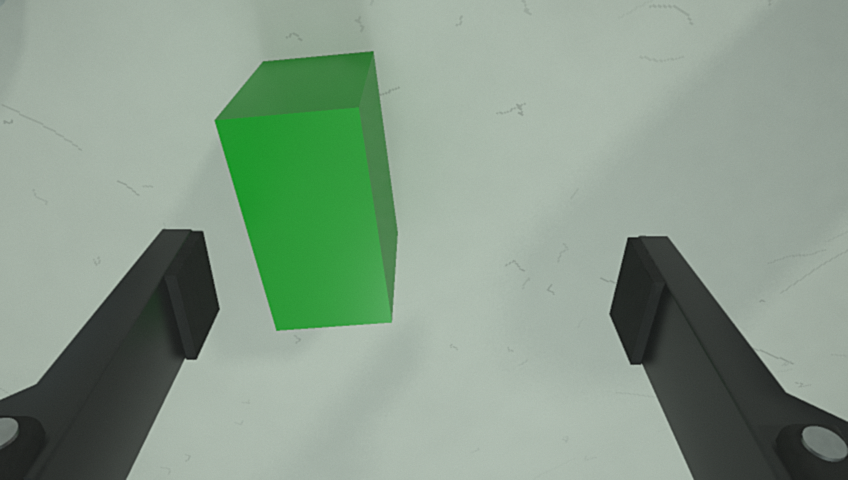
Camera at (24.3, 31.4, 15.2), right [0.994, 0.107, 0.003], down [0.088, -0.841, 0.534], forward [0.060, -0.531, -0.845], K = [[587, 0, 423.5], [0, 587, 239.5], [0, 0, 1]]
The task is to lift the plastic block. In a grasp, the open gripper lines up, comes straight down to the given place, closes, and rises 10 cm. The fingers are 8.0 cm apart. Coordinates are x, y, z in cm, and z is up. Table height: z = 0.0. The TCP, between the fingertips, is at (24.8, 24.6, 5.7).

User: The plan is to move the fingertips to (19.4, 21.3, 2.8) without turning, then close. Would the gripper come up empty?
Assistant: Yes.

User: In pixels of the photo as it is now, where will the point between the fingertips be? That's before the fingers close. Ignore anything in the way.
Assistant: (199, 293)
